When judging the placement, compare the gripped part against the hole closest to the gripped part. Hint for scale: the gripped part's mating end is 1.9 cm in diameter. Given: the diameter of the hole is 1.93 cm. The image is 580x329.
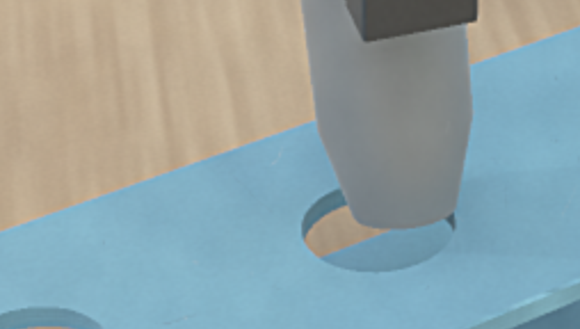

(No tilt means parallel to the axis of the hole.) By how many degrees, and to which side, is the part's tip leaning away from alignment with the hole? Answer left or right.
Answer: 3 degrees, right
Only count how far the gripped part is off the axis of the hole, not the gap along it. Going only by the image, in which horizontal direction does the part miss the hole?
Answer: Rightward
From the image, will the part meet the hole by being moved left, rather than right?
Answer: Yes
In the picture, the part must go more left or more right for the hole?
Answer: More left
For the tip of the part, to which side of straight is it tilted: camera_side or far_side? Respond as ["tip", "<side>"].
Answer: ["tip", "camera_side"]
